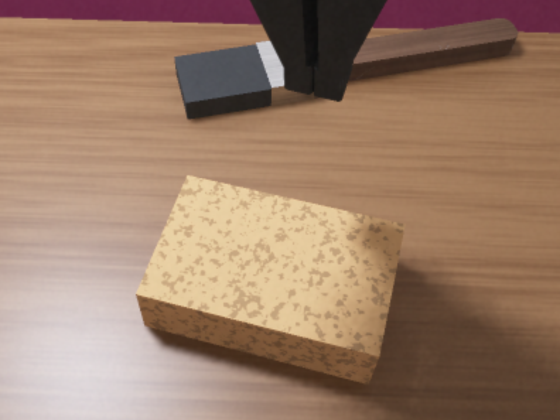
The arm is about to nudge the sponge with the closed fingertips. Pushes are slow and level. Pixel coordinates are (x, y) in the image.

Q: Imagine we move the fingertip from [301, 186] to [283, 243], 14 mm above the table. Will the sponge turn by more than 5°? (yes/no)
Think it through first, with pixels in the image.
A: In the image, it goes mostly down.
The center of mass is at [274, 275].
The push's line passes through the center of mass.
Pushing down, through the center of mass, slides it with almost no turn.
Answer: no
